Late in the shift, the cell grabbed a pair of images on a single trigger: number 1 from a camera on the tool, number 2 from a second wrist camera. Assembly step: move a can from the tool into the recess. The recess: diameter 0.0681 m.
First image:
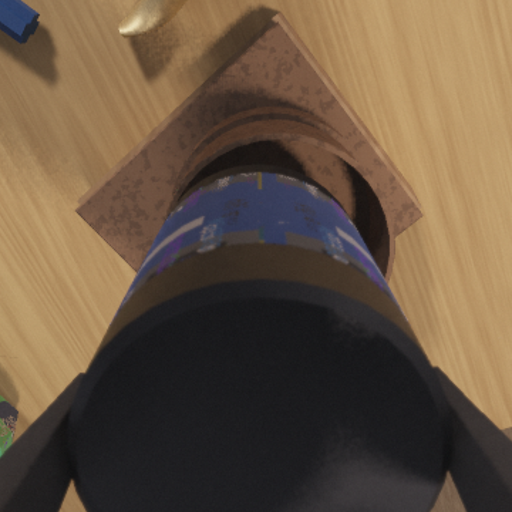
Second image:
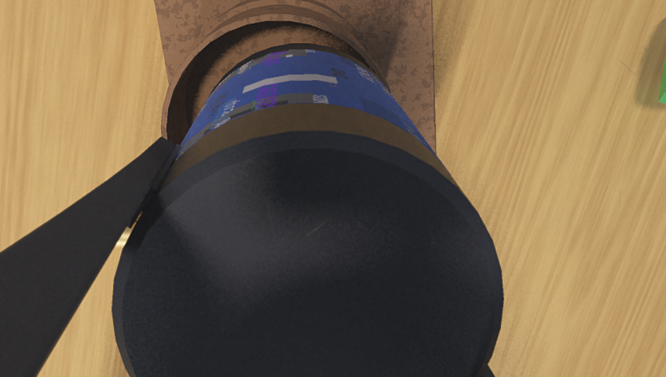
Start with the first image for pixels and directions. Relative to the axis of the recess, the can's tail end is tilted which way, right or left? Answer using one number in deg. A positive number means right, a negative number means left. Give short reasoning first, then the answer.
Leading end at [259, 266]
50 mm back along its center line: [260, 337]
If it were straight, that would be at [260, 337]
The difference has a component of 0.0 px right
At about 4.44 px/mm, that's 0.0 / 4.44 = 0.0 mm
Its tail end leans asin(0.0 / 50) = 0° that way
Answer: 0
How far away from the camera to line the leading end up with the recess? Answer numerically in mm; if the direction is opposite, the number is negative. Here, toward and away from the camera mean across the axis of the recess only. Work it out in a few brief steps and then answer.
The first image: leading end at [259, 266], recess at [278, 255]
The second image: leading end at [301, 146], recess at [280, 136]
Let g be the gap along the axis, d the offset away from the first image's camera, and s the offset to the right in the first image
s ≈ -6.1 mm
In the first image it looks 2.8 mm out along the axis: 0.3 g + 0.95 d + 0.05 s = 2.8
In the second image it looks 2.6 mm out along the axis: 0.27 g - 0.85 d - 0.45 s = 2.6
Solving: g = 4.9 mm, d = 1.7 mm
Answer: -1.7
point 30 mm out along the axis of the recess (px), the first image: [282, 289]
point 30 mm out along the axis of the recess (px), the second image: [279, 167]
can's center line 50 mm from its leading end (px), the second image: [305, 209]
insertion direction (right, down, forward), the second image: [-0.06, -0.34, 0.94]
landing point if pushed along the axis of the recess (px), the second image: [301, 141]
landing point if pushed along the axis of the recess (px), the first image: [259, 261]
